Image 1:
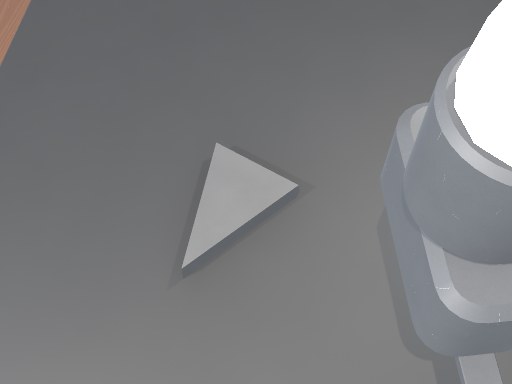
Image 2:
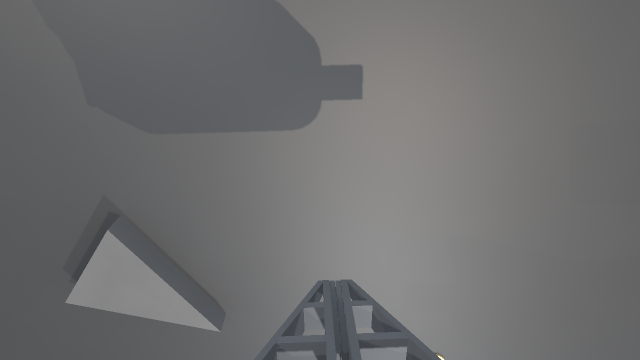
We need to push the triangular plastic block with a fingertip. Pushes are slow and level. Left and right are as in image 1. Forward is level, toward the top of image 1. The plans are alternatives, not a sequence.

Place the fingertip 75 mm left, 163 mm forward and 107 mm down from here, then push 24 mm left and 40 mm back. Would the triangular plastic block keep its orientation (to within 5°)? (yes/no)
yes

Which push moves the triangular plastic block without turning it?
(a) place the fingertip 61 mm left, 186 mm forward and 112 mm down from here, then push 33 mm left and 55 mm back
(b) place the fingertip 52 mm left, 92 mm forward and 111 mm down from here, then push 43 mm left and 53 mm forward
(a)

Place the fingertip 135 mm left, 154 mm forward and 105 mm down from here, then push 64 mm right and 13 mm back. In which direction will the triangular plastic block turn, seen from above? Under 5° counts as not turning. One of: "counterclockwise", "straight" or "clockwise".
clockwise
